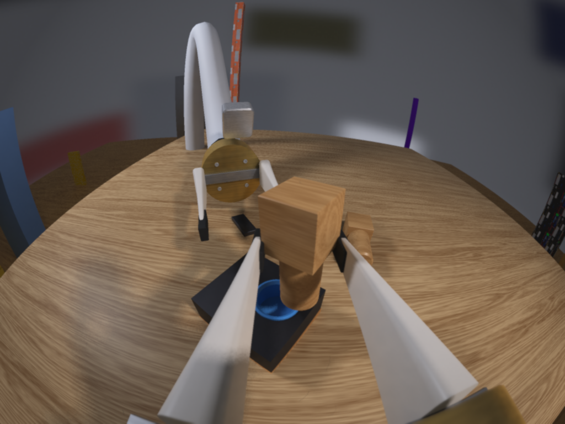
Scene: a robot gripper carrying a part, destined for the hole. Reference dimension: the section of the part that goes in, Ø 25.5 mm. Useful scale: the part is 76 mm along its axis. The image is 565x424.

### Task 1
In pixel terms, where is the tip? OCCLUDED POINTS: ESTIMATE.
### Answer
[299, 296]

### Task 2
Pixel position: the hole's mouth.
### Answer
[277, 298]

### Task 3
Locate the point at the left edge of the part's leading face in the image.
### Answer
[283, 296]

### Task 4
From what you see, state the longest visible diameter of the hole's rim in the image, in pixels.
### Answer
40

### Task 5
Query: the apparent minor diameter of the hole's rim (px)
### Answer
32

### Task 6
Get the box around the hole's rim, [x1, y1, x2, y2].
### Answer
[257, 282, 296, 315]

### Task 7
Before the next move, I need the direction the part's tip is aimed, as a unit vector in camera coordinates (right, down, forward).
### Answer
[0.02, 0.87, 0.48]

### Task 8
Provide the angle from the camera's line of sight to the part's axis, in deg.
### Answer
39

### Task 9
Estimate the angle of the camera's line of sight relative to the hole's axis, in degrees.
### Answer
34

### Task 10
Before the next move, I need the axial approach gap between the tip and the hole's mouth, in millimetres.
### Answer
8.6

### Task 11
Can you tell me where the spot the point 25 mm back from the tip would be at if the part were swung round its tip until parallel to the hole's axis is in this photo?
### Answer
[302, 273]

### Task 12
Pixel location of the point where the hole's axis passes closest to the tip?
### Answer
[277, 291]

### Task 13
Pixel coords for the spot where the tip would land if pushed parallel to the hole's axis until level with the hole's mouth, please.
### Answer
[298, 303]

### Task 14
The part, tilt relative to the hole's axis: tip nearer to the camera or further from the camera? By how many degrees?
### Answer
5 deg nearer

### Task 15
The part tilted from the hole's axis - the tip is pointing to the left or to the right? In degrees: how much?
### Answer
3 deg right

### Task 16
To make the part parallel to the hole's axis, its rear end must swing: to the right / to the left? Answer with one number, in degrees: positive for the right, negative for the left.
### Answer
+3

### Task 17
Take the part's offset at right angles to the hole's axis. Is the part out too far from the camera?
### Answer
No
